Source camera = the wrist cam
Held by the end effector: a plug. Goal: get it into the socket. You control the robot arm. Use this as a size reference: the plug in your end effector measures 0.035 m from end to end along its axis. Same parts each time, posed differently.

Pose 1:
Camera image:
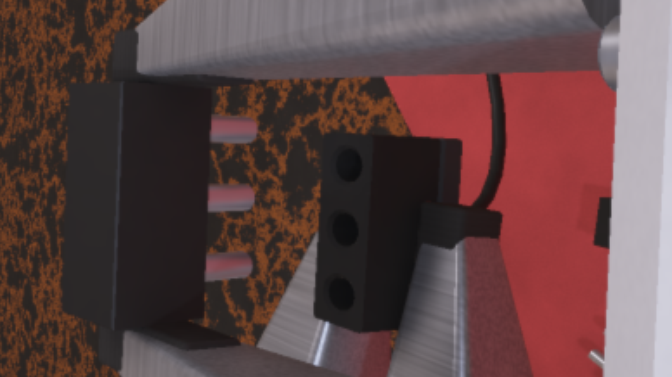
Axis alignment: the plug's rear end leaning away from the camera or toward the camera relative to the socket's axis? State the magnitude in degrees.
toward, 10°

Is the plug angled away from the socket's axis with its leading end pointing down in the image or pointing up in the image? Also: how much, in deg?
up, 1°

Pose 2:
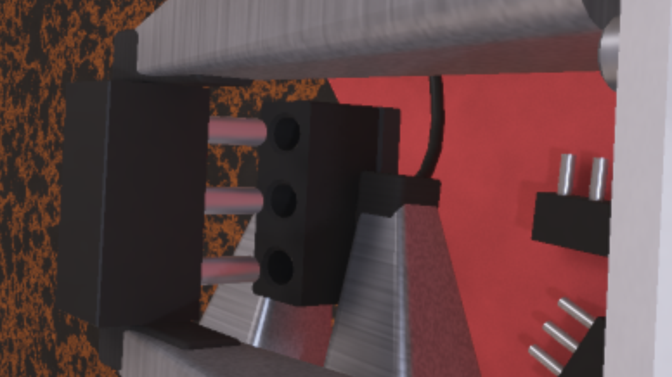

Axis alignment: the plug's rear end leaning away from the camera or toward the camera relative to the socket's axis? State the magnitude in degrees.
0°

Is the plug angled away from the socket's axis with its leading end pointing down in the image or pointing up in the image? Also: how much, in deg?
0°

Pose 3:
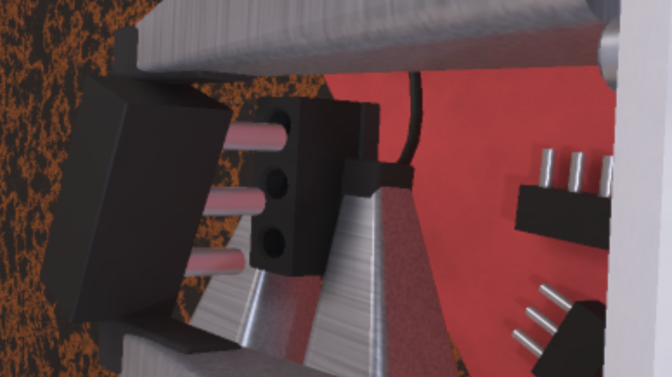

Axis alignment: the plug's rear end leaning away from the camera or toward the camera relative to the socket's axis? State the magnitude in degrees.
away, 2°

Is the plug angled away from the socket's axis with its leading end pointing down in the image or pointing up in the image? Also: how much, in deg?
0°

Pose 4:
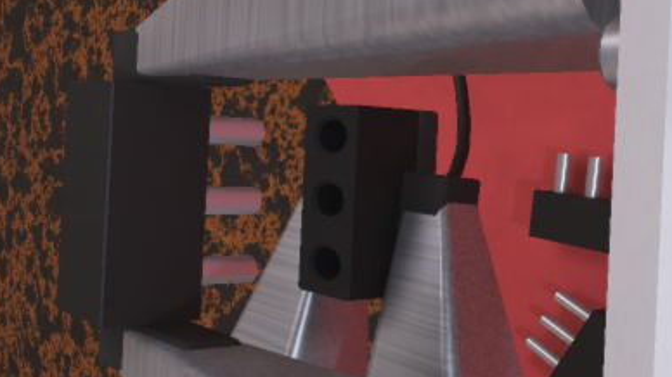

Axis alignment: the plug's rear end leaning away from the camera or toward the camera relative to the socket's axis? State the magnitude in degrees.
0°

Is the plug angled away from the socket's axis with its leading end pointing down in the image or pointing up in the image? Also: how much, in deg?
0°

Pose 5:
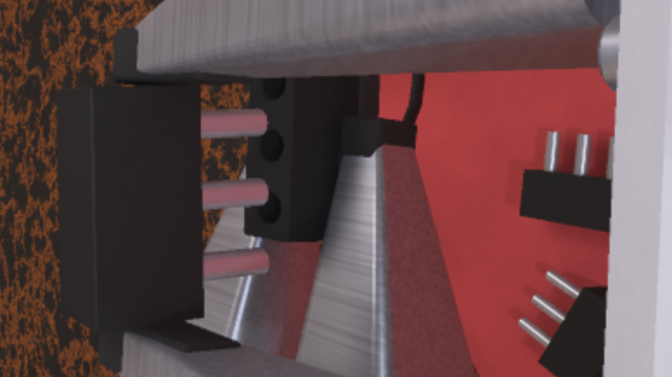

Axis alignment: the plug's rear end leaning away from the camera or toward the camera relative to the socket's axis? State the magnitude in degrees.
away, 5°

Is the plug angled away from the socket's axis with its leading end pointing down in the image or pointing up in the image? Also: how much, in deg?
up, 4°
